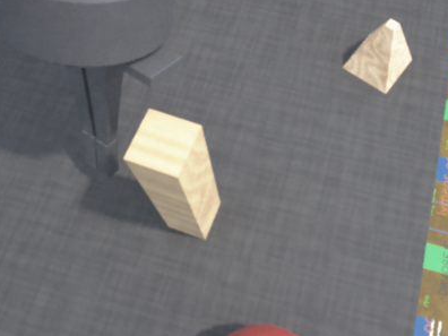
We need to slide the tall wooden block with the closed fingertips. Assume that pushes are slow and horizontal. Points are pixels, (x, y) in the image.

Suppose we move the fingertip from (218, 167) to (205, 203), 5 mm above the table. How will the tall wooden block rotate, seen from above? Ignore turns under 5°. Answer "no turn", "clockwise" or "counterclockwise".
clockwise
